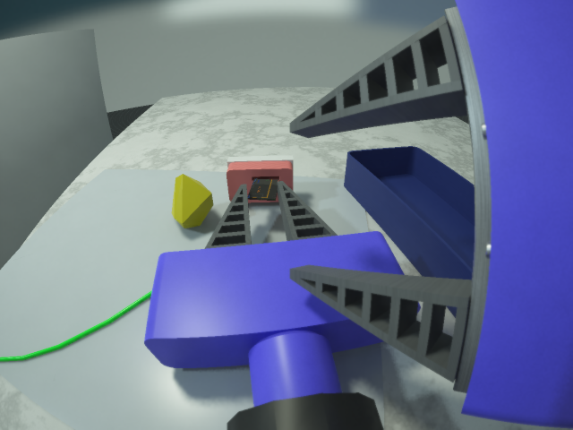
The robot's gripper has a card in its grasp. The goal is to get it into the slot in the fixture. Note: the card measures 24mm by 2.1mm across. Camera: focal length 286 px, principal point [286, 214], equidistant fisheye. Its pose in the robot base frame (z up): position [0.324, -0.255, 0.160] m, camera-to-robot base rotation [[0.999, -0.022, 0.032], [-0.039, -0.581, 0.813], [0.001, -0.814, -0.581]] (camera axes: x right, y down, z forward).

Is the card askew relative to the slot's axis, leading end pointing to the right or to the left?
right

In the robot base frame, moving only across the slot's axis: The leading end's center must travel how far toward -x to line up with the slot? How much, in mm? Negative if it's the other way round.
1.3

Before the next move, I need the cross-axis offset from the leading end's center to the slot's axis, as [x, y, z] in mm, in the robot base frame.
[-1.3, 0.0, 0.1]

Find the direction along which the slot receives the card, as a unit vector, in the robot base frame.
[0.00, 1.00, 0.00]

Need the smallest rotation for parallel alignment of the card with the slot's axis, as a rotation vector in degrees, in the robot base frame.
[-2, 0, 8]

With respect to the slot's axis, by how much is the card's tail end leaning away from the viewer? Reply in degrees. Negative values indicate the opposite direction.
2
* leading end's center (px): [266, 180]
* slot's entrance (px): [265, 178]
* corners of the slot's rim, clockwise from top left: [251, 177], [279, 176], [279, 180], [252, 180]
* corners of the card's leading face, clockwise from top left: [254, 178], [279, 179], [279, 181], [254, 180]
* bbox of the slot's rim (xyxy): [251, 176, 279, 180]
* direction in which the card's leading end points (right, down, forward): [0.09, -0.60, 0.79]
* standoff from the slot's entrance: 2.9 mm
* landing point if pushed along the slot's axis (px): [267, 178]
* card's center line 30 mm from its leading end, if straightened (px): [266, 197]
